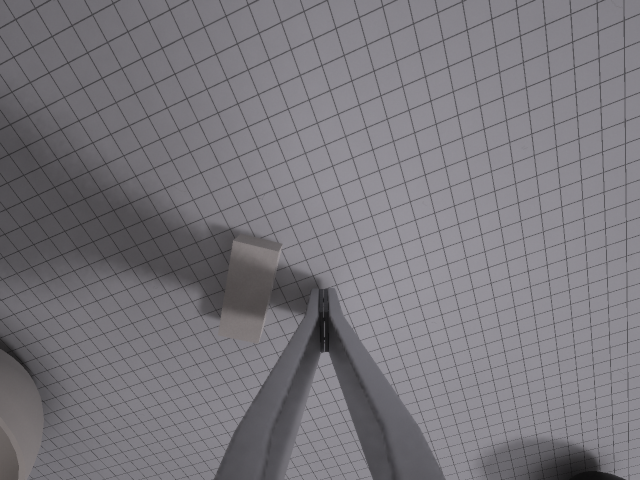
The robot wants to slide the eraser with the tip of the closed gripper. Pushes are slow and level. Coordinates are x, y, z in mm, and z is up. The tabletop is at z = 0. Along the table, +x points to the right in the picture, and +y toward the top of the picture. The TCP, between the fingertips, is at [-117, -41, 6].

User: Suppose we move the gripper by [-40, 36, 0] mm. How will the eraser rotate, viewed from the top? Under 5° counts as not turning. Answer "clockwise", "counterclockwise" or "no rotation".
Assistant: counterclockwise
